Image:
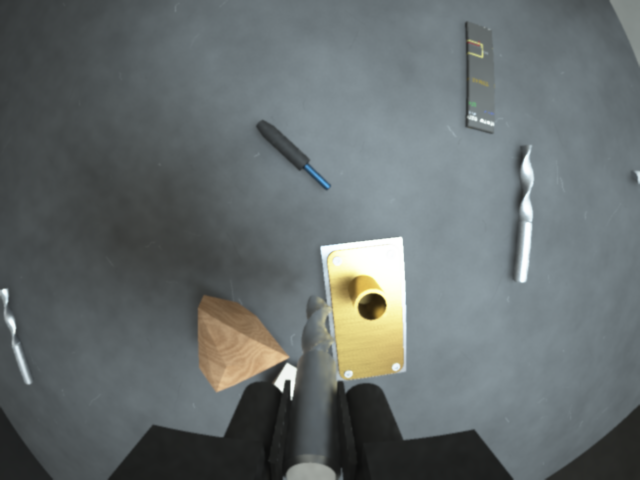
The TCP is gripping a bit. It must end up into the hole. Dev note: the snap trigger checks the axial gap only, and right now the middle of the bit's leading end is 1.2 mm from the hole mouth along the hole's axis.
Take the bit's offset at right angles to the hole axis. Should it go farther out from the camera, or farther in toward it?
Farther out from the camera, 8.9 mm.

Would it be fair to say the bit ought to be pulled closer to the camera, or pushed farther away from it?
pushed

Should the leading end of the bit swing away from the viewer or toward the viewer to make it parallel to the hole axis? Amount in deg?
1 degree away

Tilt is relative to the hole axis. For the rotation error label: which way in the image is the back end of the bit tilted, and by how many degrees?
Left, 2°

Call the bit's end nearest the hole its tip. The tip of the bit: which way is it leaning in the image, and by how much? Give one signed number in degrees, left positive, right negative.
-2°

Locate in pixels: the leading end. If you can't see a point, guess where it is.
(319, 304)

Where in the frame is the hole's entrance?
(372, 306)

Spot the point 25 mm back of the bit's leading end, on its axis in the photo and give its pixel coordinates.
(318, 327)

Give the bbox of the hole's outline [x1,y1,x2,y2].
[357, 292, 386, 320]

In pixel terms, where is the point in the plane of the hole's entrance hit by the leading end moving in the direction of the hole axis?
(319, 303)
